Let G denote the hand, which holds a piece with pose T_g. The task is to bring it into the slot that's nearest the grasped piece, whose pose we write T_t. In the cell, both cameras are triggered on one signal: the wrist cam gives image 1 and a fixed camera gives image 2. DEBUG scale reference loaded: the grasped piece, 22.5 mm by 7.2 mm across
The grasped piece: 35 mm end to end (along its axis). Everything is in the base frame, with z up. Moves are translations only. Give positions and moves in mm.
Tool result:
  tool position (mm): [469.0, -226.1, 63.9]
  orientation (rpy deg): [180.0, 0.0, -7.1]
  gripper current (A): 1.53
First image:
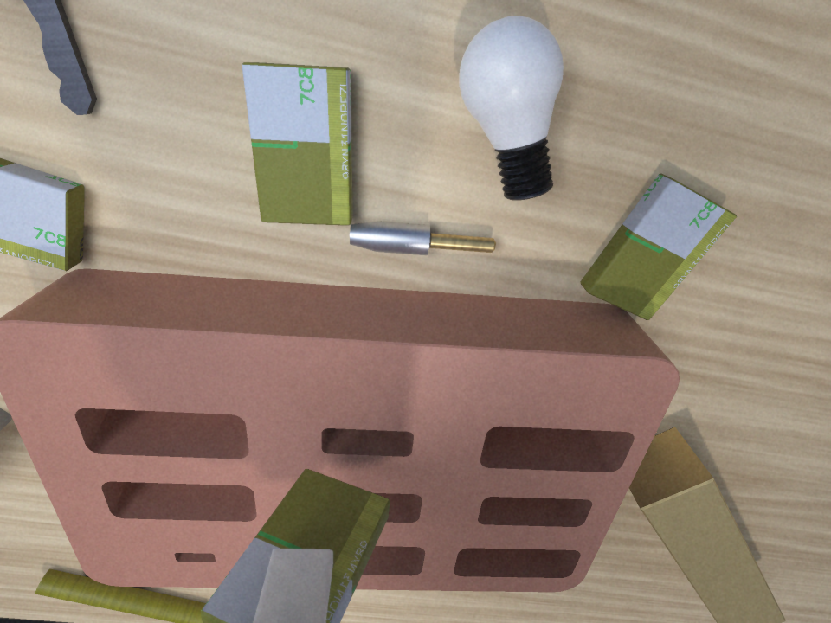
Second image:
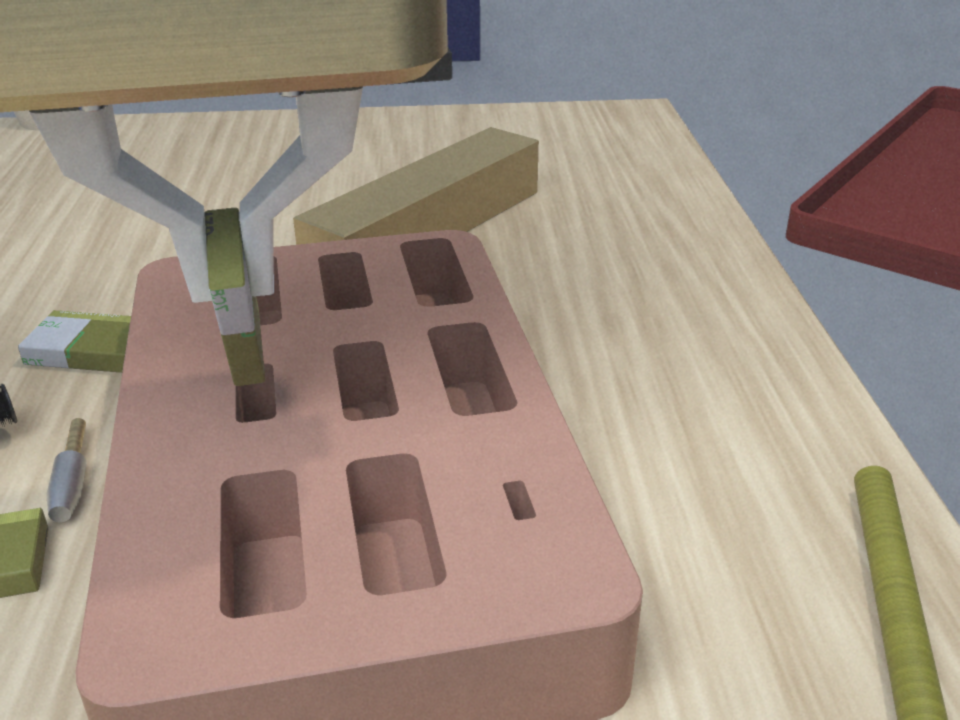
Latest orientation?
[180.0, 0.0, -7.1]
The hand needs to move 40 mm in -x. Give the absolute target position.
[429.0, -226.1, 63.9]
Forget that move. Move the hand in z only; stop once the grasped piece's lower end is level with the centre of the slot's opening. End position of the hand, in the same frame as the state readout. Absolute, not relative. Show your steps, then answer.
Now at [469.0, -226.1, 63.9]
Move by [0.0, 0.0, -16.0]
x: 469.0 + 0.0 = 469.0
y: -226.1 + 0.0 = -226.1
z: 63.9 - 16.0 = 47.9
Answer: [469.0, -226.1, 47.9]
